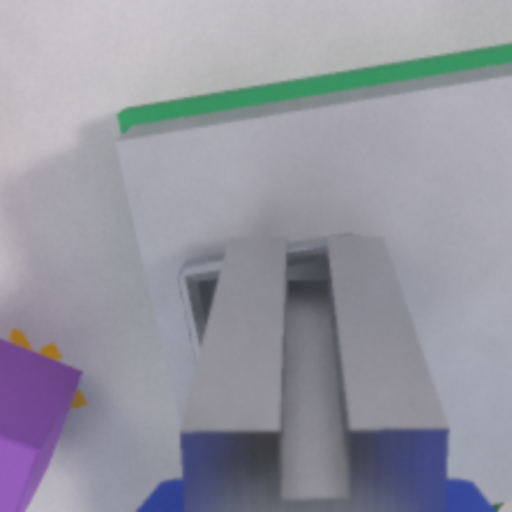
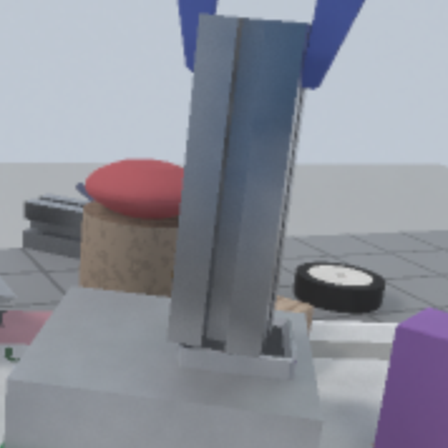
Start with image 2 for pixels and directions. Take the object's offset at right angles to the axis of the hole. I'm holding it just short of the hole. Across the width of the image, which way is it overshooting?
To the left.
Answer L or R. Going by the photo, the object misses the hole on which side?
L
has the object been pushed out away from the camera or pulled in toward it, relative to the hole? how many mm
pulled in toward the camera, 6.5 mm
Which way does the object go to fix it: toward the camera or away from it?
Away from the camera, 6.5 mm.
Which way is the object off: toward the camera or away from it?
Toward the camera, 6.5 mm.
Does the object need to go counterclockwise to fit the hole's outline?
Yes
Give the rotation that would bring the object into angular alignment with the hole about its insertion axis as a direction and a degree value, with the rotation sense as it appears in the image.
anticlockwise 9 deg
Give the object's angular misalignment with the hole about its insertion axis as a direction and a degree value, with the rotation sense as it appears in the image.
clockwise 9 deg
